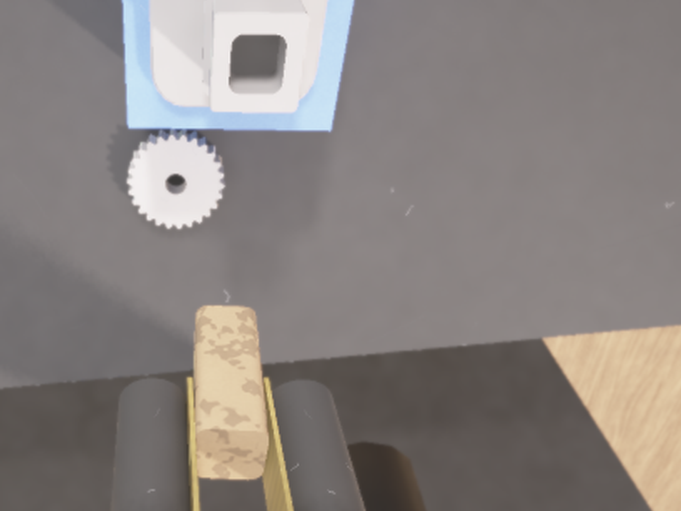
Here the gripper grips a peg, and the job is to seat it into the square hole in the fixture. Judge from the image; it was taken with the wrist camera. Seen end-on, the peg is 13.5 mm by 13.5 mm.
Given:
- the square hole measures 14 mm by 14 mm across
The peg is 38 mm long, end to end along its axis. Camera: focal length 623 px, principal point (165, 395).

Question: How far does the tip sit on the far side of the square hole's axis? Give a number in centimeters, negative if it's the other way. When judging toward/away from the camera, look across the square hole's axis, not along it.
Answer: 3.8
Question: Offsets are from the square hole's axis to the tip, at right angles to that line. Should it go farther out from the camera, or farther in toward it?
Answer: Farther in toward the camera, 38 mm.
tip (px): (224, 330)
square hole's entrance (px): (257, 65)
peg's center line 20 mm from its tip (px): (226, 389)
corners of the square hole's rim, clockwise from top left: (231, 34), (288, 34), (281, 94), (228, 93)
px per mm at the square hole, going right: 4.0
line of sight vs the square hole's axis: 16 degrees
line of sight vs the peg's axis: 37 degrees
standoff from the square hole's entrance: 6.0 cm
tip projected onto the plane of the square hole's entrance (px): (220, 208)
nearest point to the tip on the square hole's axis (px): (276, 160)
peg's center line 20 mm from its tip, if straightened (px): (226, 389)
